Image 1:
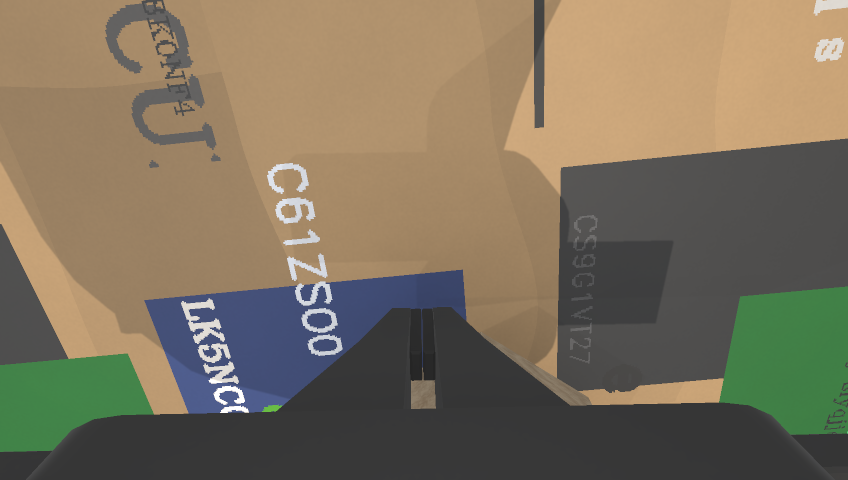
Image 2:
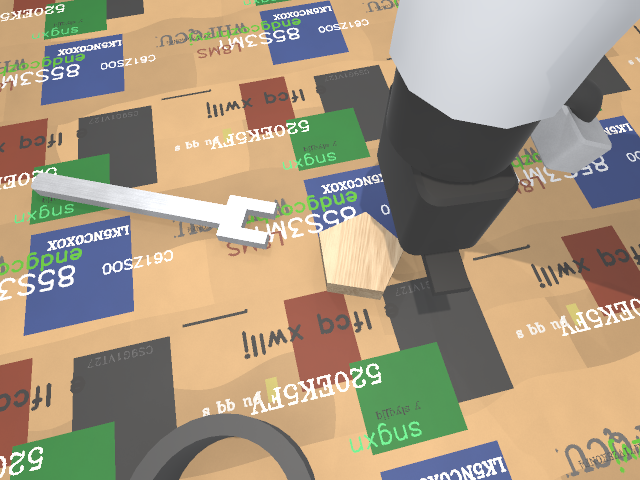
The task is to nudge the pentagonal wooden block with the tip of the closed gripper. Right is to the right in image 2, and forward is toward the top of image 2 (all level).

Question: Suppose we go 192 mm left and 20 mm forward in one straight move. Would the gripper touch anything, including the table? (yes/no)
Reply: yes
